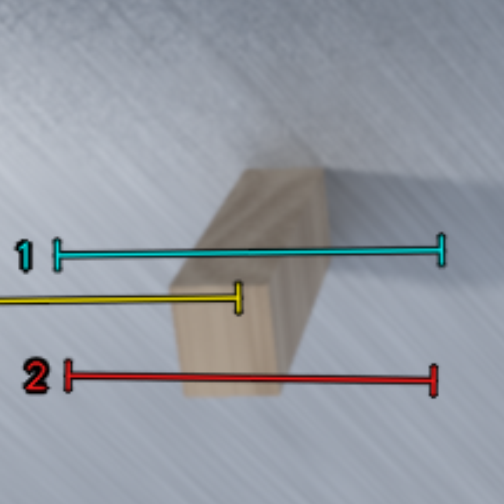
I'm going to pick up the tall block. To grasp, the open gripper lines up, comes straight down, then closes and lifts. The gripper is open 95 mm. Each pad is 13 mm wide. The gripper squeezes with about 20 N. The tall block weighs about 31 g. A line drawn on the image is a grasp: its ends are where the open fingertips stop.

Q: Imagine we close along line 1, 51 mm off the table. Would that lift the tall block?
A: Yes.
